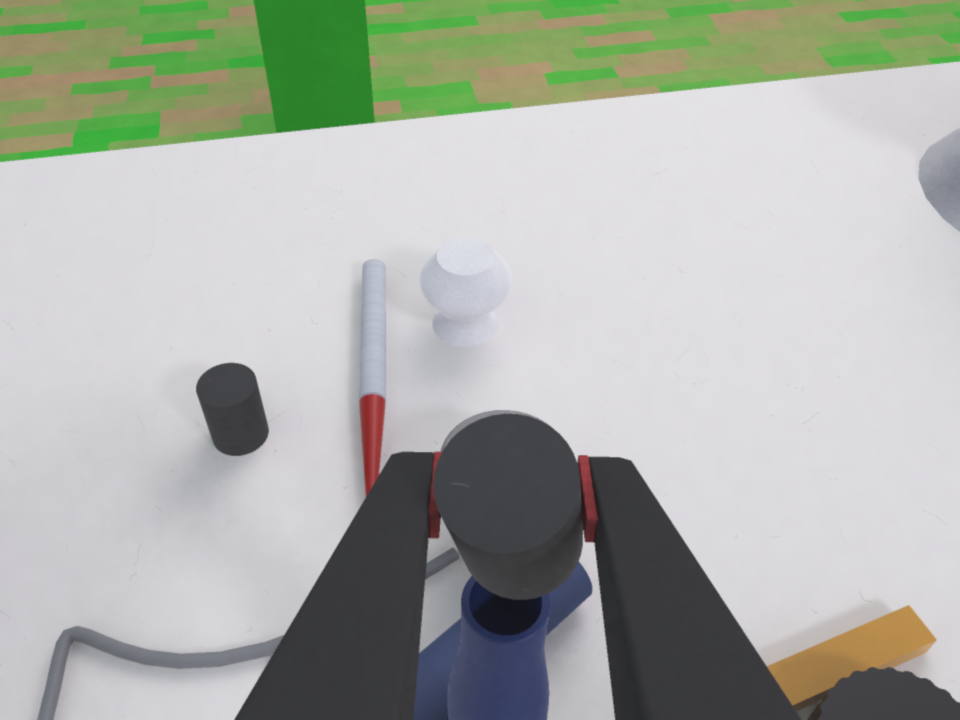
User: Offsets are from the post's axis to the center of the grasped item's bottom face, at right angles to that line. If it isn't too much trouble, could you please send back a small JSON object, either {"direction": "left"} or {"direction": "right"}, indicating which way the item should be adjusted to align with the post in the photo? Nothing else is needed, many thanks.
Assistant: {"direction": "left"}

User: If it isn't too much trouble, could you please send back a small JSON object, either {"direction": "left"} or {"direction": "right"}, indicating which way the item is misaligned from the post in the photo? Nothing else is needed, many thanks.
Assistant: {"direction": "right"}

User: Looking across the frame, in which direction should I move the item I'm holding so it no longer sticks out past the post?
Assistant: To the left.

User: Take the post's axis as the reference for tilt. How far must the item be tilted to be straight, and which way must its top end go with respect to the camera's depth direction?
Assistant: 16 degrees, top end away from the camera

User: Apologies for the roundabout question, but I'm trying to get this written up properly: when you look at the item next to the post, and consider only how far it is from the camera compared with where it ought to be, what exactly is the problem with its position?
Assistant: It's too far from the camera

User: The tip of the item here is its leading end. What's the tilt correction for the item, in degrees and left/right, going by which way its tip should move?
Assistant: 6° left

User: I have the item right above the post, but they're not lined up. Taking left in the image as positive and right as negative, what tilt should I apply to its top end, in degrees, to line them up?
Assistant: -6°
